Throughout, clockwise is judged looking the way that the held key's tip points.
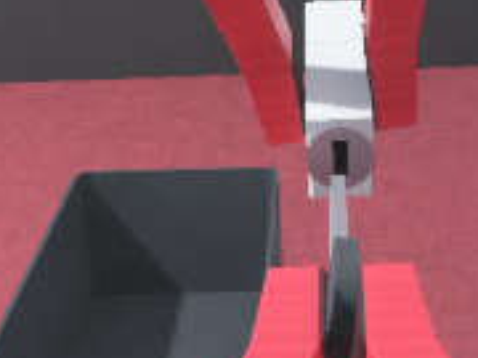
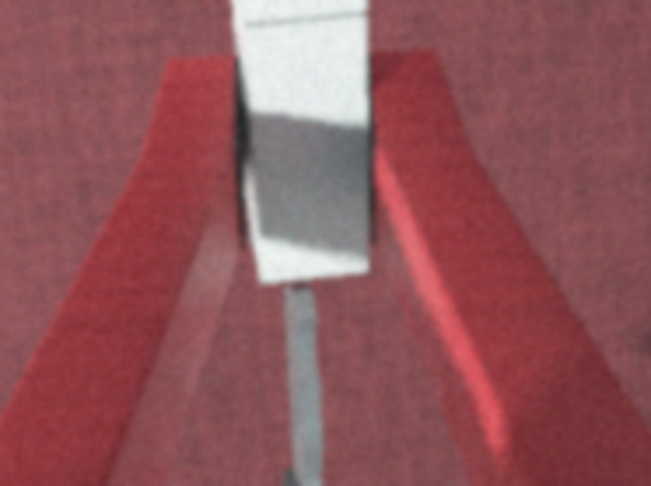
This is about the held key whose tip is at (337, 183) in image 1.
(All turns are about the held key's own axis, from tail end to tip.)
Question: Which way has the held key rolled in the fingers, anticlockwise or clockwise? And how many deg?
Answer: Clockwise, 7 deg
